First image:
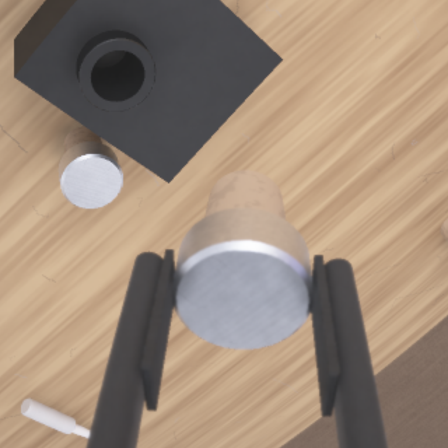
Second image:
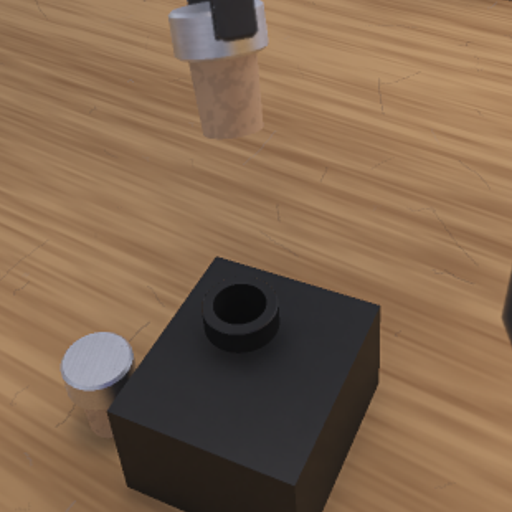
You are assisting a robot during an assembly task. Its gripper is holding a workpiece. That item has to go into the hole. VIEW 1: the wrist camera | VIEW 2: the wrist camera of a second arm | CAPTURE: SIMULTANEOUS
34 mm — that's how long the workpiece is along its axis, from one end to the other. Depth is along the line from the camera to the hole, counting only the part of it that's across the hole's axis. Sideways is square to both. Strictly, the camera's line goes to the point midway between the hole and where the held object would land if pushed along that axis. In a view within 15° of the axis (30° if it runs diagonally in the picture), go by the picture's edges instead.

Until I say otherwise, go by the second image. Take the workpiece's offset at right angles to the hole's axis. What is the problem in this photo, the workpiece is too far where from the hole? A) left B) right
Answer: B
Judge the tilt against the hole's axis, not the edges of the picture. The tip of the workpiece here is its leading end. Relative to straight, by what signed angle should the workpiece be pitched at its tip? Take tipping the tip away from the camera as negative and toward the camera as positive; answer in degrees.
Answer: -21°
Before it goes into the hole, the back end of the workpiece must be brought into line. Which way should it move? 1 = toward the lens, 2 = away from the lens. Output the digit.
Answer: 1
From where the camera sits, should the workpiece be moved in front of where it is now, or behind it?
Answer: behind
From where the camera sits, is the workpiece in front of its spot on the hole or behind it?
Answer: in front
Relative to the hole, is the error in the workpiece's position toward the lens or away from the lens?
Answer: Toward the lens
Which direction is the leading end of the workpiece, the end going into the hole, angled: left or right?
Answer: right
